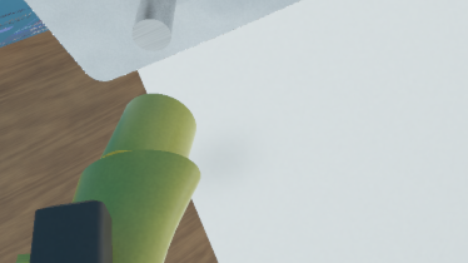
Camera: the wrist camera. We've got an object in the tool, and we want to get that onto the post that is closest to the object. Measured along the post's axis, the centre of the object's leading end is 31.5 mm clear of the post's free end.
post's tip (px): (151, 35)
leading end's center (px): (159, 123)
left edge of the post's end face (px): (131, 32)
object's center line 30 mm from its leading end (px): (124, 210)
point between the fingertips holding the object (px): (95, 245)
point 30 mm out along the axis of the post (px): (137, 107)
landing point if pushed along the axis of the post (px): (171, 46)
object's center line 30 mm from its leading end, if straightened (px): (143, 223)
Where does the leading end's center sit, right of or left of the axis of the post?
right
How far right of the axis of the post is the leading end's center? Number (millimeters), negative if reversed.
6.3
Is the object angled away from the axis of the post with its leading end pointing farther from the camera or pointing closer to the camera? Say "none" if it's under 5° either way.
farther
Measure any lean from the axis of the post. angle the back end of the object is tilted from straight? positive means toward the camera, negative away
+6°
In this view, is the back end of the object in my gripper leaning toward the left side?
Yes
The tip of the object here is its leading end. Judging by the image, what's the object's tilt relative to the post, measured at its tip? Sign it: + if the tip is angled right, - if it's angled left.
9°
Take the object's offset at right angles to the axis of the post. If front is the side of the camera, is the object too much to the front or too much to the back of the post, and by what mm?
Too much to the back, 2.9 mm.
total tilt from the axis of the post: 10°
